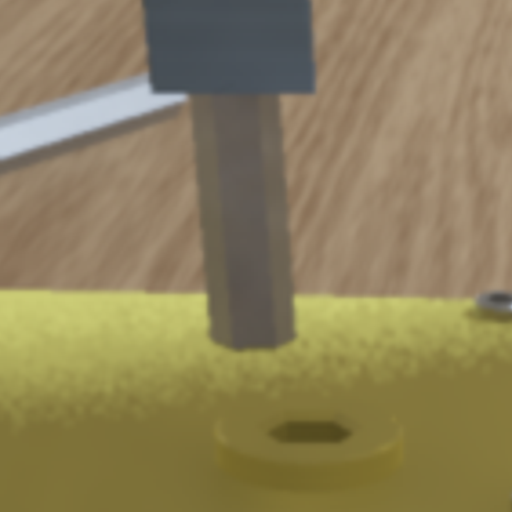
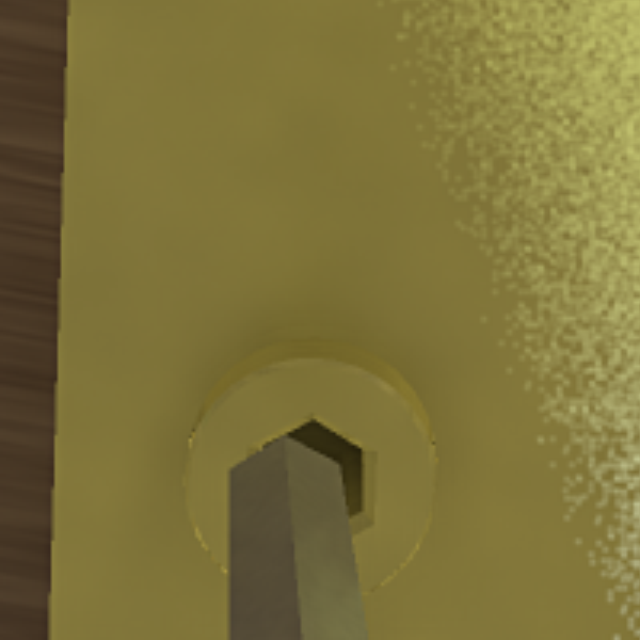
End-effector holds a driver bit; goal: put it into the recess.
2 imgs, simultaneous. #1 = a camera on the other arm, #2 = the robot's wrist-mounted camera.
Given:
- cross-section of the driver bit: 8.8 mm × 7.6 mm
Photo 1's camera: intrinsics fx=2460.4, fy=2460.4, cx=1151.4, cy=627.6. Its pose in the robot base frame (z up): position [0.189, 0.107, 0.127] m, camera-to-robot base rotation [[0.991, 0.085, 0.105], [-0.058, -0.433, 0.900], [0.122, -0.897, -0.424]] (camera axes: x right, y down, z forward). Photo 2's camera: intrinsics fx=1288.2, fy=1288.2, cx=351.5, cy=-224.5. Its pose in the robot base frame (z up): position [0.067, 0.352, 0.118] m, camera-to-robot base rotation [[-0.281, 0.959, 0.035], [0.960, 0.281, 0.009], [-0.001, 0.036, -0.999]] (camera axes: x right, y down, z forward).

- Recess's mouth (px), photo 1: (309, 426)
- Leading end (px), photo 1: (254, 343)
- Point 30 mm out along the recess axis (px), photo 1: (303, 159)
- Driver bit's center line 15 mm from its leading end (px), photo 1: (243, 203)
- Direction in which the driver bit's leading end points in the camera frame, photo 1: [-0.05, 0.93, 0.35]
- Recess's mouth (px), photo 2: (310, 485)
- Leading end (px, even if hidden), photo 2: (283, 494)
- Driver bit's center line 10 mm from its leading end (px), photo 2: (291, 585)
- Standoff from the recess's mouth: 10.2 mm
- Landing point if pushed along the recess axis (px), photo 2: (291, 415)
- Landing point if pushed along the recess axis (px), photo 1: (257, 432)
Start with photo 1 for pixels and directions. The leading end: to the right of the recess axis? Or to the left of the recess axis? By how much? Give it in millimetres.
Left, 5.4 mm
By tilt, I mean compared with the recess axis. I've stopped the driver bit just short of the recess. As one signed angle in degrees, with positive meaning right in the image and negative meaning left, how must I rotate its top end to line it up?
2°
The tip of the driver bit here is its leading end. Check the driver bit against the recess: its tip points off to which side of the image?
Right
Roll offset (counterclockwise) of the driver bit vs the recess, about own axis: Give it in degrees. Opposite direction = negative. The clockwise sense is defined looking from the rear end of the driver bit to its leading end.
2
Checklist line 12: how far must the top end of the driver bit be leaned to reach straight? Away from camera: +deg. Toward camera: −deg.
-6°
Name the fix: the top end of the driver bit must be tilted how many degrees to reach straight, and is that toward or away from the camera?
6 degrees toward the camera
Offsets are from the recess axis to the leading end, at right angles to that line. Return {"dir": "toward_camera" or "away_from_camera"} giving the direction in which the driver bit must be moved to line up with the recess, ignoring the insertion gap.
{"dir": "away_from_camera"}
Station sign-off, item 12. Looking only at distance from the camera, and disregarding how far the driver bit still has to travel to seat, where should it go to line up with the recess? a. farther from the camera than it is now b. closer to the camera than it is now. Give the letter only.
a
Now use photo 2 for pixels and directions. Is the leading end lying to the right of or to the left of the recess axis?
Left
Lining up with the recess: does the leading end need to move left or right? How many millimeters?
Right, 1.9 mm
